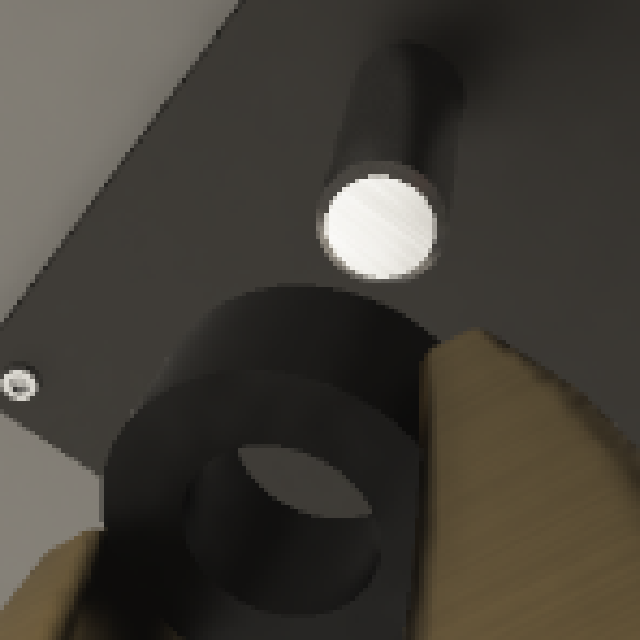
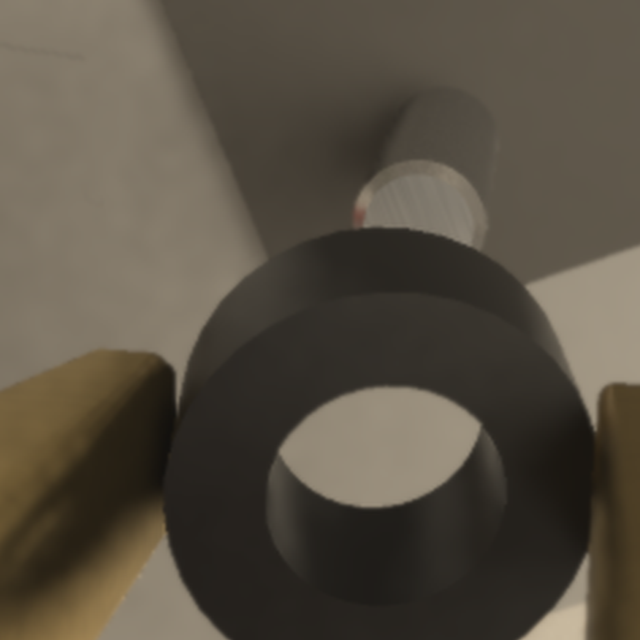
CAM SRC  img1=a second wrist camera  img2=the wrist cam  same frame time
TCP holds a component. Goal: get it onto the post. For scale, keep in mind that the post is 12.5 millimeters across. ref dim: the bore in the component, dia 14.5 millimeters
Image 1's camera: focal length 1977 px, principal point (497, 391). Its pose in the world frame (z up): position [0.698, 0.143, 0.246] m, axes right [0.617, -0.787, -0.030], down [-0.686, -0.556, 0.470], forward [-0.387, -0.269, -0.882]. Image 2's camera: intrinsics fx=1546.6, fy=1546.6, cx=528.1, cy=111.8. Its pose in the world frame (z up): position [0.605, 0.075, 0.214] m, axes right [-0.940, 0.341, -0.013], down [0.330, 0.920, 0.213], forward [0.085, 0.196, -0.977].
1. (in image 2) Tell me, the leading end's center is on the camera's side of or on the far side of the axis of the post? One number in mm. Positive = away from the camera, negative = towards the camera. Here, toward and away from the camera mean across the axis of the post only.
+0.6
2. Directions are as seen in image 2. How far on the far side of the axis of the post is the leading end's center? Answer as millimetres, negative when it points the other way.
+0.6
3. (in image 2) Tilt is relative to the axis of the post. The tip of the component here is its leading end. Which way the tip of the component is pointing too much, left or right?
It points too much to the left.
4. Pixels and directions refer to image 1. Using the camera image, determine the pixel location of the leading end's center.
(324, 438)
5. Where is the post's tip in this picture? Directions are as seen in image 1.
(380, 227)
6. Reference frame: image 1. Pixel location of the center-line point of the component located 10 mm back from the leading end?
(289, 513)
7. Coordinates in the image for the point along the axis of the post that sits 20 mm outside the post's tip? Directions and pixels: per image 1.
(361, 322)
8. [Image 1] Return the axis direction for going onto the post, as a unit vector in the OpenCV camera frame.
[0.03, -0.47, 0.88]
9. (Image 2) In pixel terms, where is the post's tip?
(418, 227)
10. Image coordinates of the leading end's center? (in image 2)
(377, 410)
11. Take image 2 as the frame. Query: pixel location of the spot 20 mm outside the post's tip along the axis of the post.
(398, 298)
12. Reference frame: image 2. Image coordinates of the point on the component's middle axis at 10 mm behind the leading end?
(385, 479)
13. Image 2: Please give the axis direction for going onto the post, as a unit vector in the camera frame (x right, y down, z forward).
[0.01, -0.21, 0.98]
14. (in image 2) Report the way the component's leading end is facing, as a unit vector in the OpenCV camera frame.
[-0.14, -0.24, 0.96]
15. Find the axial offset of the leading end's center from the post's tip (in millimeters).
40.7
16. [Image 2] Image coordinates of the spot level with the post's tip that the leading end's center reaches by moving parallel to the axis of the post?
(424, 235)
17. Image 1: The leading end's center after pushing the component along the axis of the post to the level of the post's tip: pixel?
(371, 224)
